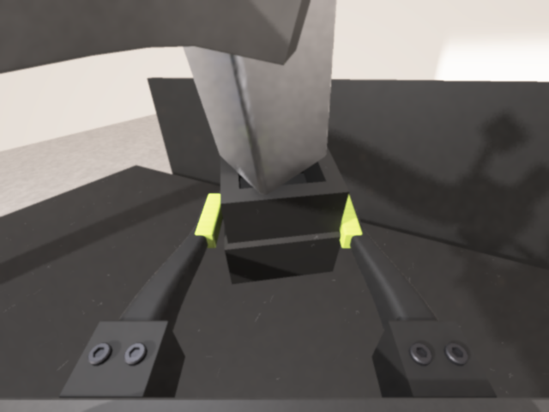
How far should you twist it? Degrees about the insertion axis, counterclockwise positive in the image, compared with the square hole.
-29.9
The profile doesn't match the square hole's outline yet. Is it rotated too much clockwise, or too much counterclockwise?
It's rotated too much counterclockwise.
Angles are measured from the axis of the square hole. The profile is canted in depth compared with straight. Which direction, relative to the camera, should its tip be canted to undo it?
Toward the camera
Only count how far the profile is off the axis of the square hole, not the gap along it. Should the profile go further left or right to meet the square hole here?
right
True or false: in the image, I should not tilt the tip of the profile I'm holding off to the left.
False
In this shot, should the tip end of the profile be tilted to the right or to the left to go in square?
It should be tilted to the left.
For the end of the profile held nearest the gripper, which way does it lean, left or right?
left
